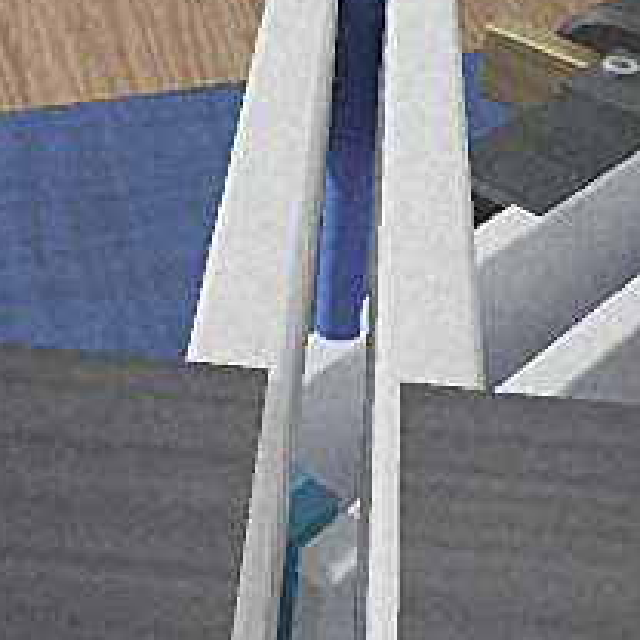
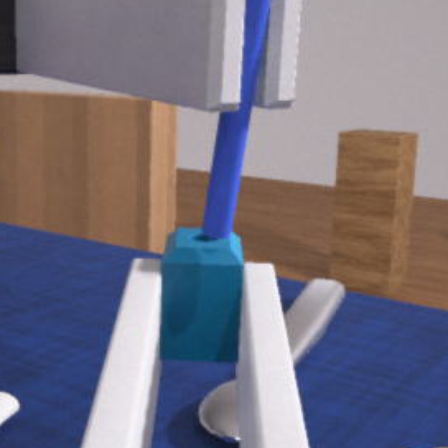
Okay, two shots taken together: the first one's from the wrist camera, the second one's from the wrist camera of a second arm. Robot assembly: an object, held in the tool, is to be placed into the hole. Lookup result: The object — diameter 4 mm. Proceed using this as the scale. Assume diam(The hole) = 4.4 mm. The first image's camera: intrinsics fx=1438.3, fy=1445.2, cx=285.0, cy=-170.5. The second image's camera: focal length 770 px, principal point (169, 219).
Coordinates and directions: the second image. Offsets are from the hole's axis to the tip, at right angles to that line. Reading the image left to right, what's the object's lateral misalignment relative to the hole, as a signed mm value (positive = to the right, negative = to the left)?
+1.8 mm

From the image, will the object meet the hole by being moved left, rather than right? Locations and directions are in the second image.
Yes

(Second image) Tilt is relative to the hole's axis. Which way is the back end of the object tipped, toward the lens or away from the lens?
Toward the lens

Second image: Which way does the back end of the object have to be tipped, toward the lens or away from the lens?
Away from the lens

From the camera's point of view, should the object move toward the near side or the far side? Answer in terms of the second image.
Toward the far side.

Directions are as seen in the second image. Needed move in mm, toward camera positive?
-16.2 mm

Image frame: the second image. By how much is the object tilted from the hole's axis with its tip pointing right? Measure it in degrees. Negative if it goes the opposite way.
-6

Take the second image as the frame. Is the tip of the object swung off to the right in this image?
No.

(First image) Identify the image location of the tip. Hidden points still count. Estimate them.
(337, 330)

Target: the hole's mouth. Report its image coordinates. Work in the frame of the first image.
(221, 489)

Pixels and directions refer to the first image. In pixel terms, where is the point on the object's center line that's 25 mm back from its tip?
(358, 56)

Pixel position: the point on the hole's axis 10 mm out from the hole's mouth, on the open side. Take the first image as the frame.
(225, 388)

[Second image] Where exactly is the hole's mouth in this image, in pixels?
(203, 237)

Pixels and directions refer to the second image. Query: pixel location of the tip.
(216, 232)

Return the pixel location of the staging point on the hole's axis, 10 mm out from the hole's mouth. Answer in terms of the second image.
(206, 175)

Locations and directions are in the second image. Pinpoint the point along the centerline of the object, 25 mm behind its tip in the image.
(245, 50)

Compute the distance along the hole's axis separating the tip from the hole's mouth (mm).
5.4 mm

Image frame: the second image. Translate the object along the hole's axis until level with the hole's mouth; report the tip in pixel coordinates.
(214, 269)

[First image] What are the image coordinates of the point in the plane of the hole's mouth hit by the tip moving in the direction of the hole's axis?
(334, 380)
